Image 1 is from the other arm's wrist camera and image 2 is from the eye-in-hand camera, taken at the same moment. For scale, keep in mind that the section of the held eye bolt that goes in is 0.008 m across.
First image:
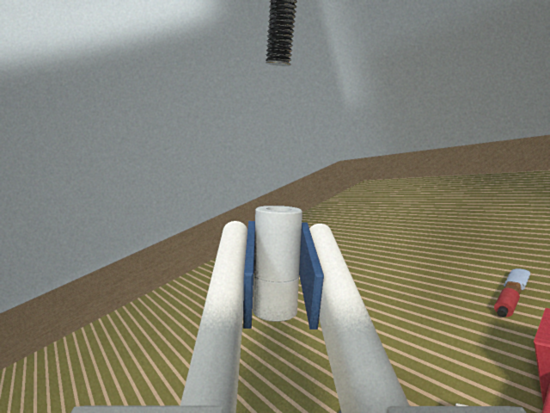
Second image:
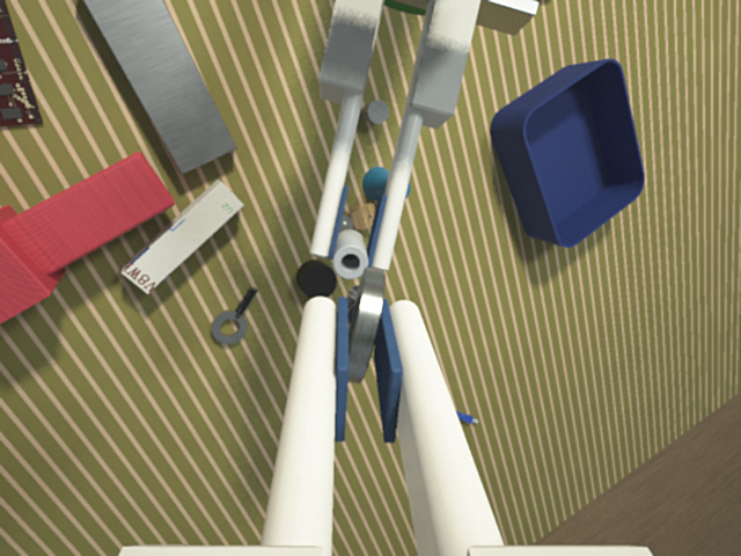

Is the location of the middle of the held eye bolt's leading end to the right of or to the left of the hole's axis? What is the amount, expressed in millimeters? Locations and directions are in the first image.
Left, 2.0 mm
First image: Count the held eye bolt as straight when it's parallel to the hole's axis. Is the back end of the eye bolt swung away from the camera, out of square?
No
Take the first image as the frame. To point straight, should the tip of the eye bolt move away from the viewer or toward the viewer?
toward
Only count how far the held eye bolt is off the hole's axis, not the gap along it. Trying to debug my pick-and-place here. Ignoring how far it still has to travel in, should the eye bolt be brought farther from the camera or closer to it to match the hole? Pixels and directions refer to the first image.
Farther
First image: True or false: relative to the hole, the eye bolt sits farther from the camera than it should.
False
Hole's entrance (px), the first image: [279, 208]
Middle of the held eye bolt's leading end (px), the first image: [278, 64]
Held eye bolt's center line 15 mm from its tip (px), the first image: [282, 8]
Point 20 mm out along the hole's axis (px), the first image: [281, 145]
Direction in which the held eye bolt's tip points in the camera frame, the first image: [-0.09, 0.96, 0.28]
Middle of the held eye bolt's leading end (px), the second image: [358, 296]
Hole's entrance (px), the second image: [350, 262]
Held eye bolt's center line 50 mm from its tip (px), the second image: [363, 337]
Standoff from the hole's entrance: 43.5 mm
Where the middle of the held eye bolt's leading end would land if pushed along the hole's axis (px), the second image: [355, 261]
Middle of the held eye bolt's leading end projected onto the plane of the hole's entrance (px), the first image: [272, 209]
